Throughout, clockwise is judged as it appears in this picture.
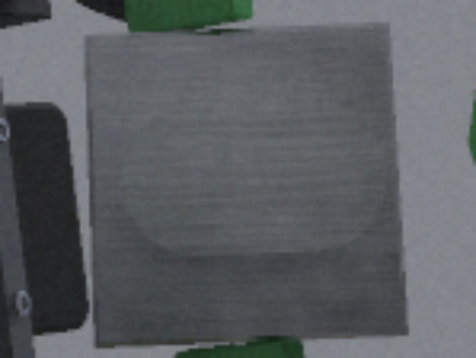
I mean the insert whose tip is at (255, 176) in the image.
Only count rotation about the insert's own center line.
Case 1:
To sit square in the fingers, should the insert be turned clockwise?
no
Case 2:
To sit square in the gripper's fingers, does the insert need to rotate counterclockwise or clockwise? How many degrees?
counterclockwise, 6°
